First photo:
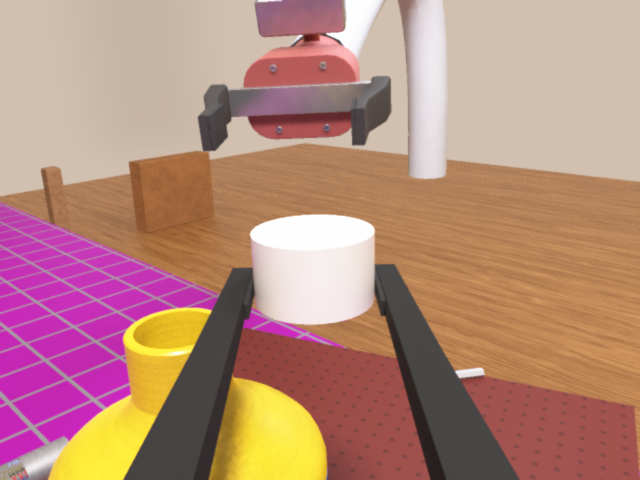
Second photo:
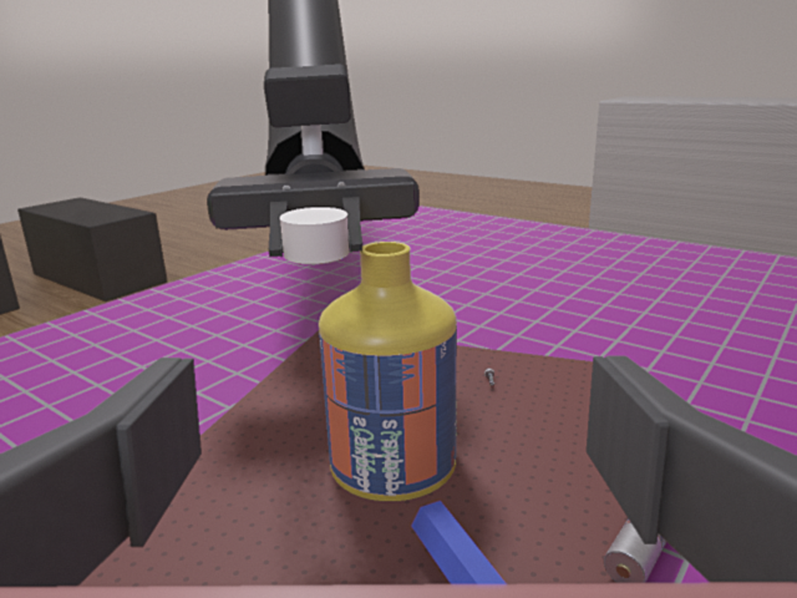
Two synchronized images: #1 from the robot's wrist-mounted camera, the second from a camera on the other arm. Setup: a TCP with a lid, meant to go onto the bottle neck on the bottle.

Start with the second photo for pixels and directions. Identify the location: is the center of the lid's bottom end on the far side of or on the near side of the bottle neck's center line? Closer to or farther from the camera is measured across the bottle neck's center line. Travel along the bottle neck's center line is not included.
near side
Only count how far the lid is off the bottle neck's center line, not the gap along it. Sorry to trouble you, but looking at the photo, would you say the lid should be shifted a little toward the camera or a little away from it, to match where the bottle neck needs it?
away
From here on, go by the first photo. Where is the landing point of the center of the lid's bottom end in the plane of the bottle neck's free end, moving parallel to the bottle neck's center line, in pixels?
(315, 307)
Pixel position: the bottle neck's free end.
(176, 328)
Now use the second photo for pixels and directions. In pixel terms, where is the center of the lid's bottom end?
(316, 253)
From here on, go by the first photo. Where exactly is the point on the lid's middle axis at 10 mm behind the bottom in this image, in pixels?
(313, 263)
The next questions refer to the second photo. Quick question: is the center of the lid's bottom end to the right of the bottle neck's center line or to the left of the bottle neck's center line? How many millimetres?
34 mm left
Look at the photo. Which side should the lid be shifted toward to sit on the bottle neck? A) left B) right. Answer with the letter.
B
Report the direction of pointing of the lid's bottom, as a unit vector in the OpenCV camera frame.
[0.02, 0.93, 0.37]
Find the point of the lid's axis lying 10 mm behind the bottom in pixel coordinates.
(315, 233)
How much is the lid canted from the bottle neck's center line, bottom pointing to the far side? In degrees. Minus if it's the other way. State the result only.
0.7
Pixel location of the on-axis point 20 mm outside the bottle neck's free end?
(383, 209)
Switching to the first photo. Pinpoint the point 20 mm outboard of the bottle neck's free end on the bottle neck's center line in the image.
(168, 252)
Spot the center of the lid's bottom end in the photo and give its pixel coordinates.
(314, 299)
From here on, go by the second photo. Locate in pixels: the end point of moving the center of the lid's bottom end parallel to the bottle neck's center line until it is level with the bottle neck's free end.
(317, 258)
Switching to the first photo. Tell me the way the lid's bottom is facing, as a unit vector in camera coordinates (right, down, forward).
[0.03, 0.96, 0.29]
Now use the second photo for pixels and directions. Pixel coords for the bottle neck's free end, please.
(385, 248)
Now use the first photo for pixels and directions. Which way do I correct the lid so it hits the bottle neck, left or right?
left
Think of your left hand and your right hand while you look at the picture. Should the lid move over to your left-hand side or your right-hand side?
It should move over to the left-hand side.
